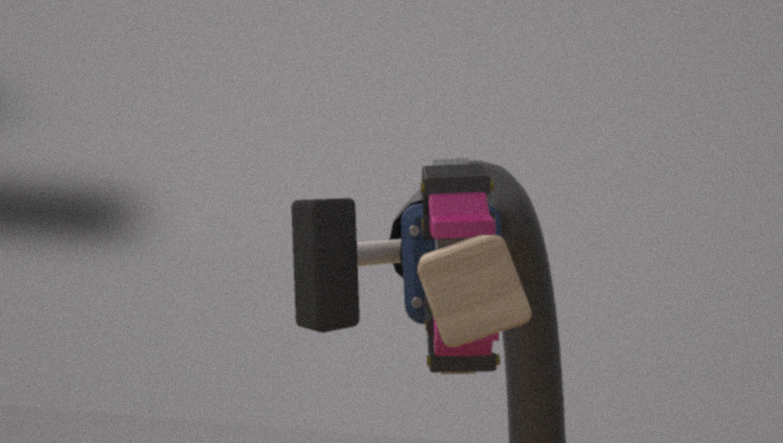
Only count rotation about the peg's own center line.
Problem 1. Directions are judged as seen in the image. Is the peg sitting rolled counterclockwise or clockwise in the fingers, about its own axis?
Counterclockwise

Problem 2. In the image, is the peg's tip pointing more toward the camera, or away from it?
Toward

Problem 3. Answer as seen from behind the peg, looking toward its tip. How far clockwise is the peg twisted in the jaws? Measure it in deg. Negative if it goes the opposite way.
+18
